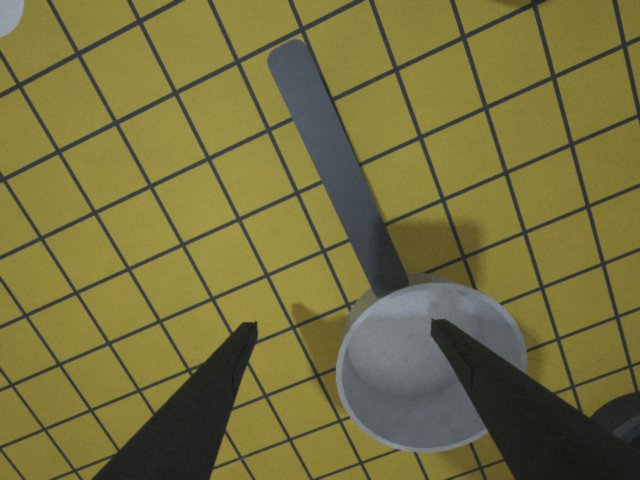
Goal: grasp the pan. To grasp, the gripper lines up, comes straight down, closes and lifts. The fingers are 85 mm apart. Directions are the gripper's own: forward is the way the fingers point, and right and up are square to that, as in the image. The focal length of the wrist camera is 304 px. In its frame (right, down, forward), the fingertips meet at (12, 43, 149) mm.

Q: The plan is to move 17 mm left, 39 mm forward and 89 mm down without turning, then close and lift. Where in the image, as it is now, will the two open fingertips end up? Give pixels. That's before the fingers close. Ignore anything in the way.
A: (251, 421) and (377, 420)

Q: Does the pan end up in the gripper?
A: No

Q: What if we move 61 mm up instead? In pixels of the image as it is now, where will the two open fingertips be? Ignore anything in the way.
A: (249, 204) and (438, 201)

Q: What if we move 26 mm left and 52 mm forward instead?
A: (235, 291) and (364, 289)
